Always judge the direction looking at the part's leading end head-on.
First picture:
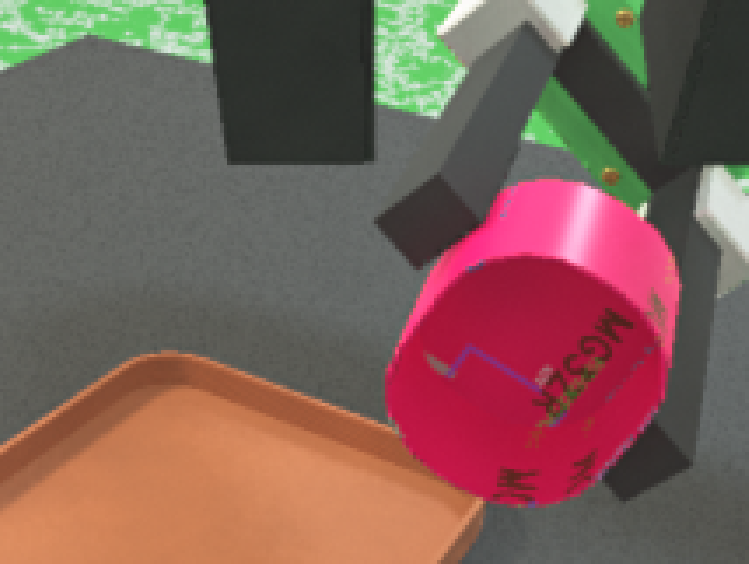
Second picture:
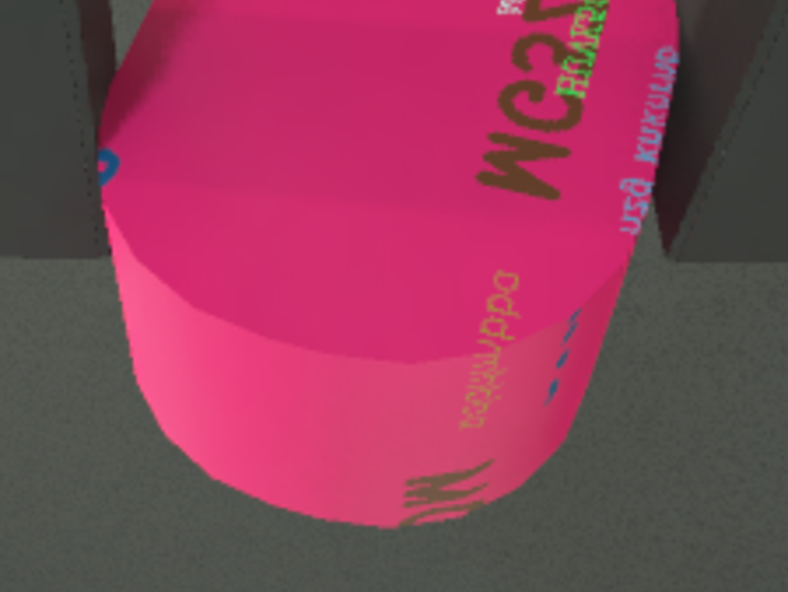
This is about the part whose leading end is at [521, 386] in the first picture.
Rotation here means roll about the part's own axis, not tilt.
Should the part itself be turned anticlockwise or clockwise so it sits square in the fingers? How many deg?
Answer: 17.8 deg clockwise

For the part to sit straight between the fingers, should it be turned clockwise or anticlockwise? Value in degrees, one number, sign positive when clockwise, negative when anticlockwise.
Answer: 17.8
